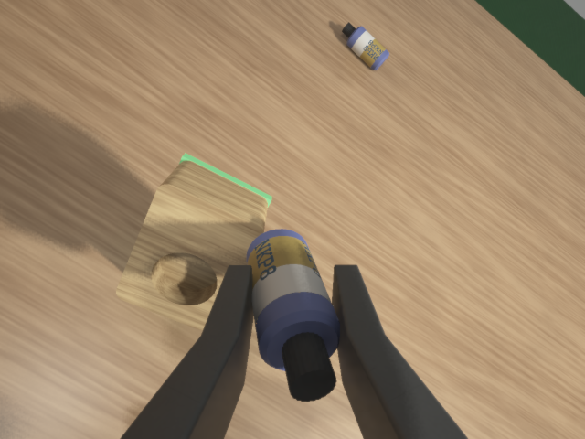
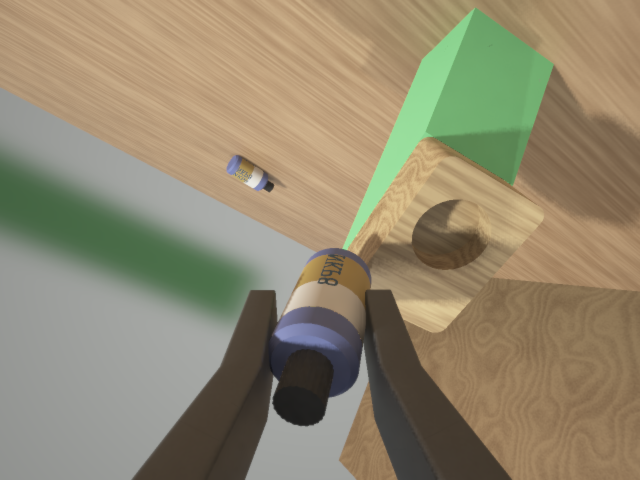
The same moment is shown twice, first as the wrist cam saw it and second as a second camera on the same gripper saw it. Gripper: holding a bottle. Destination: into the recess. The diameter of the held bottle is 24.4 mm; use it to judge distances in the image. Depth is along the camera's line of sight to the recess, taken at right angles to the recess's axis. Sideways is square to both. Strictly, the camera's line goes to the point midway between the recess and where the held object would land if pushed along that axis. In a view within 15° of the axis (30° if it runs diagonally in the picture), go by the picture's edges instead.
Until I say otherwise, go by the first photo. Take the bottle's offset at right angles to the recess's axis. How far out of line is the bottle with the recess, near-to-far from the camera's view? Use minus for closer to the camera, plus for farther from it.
-25.8 mm
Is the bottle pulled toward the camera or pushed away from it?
pulled
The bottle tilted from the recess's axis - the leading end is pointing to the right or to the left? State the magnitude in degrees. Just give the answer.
left, 11 deg
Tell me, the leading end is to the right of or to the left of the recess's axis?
right
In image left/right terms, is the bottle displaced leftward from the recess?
No
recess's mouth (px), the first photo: (184, 280)
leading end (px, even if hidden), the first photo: (277, 252)
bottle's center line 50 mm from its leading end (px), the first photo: (305, 358)
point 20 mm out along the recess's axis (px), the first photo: (169, 313)
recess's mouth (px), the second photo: (451, 236)
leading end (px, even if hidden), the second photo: (337, 276)
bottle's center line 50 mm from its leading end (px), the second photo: (306, 379)
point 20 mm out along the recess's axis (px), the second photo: (471, 266)
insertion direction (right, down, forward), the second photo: [0.00, -0.46, 0.89]
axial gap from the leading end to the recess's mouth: 2.1 mm
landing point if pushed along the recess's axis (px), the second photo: (337, 272)
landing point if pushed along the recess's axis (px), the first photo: (277, 249)
